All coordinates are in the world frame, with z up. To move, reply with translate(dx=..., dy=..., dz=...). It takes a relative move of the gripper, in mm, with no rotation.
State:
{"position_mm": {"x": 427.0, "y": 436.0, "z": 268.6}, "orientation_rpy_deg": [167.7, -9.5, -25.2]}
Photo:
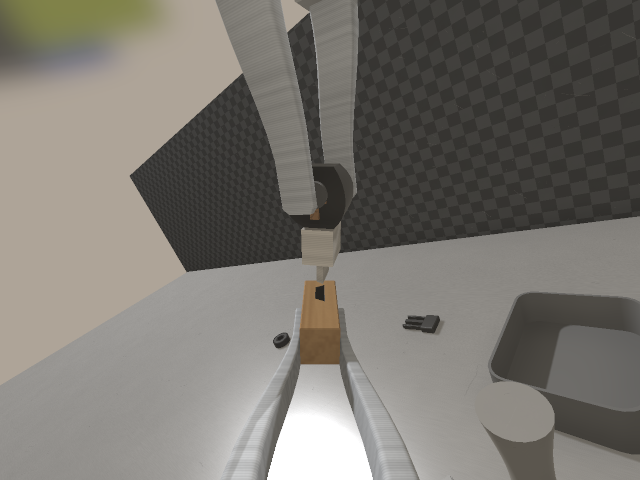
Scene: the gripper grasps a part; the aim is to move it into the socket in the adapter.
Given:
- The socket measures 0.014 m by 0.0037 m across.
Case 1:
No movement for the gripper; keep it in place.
translate(dx=0.0, dy=0.0, dz=0.0)
